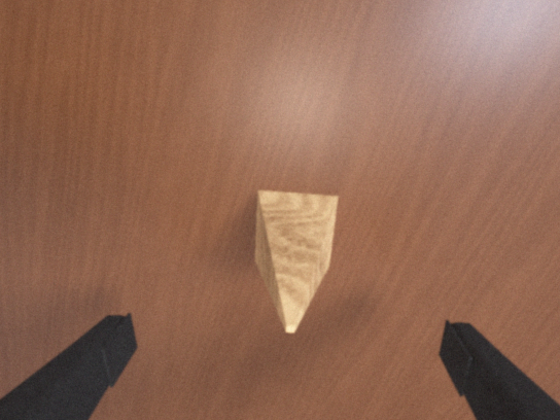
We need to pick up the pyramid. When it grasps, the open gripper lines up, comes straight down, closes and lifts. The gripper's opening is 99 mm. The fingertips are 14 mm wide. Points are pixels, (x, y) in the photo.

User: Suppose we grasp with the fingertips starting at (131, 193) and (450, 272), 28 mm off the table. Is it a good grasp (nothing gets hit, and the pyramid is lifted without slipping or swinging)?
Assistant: Yes
